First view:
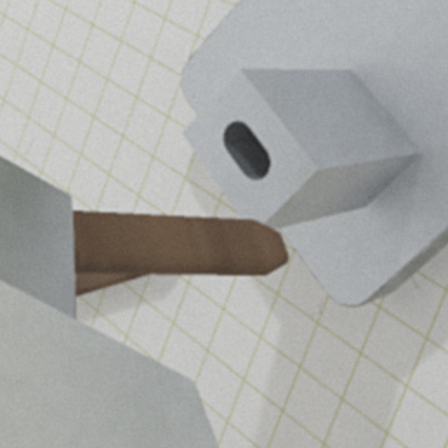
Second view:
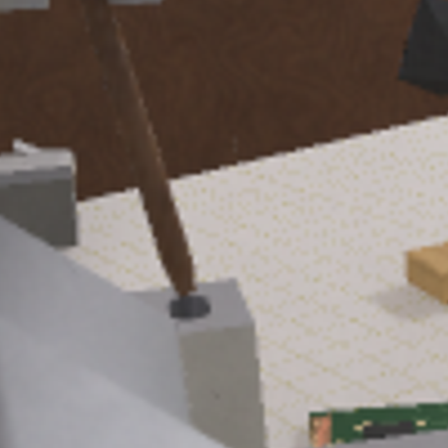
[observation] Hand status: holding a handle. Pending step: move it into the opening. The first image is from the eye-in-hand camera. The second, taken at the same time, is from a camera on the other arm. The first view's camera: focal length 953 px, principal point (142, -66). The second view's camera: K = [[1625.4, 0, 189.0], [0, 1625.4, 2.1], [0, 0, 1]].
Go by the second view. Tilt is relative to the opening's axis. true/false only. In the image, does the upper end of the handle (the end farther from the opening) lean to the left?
true

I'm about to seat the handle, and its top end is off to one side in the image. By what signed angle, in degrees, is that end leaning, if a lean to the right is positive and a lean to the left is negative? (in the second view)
-12°

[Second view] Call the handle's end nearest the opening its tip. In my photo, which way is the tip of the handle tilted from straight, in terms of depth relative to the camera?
Toward the camera

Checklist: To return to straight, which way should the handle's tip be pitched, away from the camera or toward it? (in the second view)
The tip should be pitched 18° away from the camera.

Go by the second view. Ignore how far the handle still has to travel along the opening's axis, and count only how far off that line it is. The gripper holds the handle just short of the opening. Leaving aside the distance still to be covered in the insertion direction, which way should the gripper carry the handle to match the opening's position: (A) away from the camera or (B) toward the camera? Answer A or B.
A

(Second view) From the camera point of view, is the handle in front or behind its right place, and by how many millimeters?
In front, 16.5 mm

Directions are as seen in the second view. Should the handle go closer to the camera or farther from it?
Farther
